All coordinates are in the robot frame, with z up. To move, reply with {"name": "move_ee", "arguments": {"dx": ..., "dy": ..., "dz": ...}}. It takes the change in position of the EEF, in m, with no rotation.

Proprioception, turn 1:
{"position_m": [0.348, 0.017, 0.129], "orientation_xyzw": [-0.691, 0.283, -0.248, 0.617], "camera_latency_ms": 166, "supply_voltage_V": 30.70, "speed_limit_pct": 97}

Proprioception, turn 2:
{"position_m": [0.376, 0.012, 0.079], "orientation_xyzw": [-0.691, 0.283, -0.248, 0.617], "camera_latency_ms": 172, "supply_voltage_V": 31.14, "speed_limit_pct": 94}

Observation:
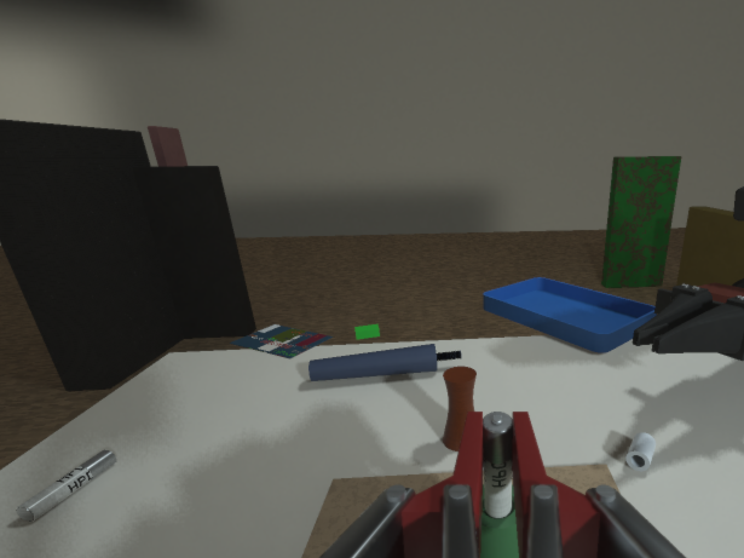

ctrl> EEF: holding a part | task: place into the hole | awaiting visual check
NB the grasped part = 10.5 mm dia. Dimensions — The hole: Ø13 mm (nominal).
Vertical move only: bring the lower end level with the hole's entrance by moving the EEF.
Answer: {"name": "move_ee", "arguments": {"dx": 0.000, "dy": 0.000, "dz": -0.001}}
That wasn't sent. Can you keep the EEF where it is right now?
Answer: {"name": "move_ee", "arguments": {"dx": 0.000, "dy": 0.000, "dz": 0.000}}
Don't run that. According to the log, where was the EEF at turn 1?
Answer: [0.348, 0.017, 0.129]
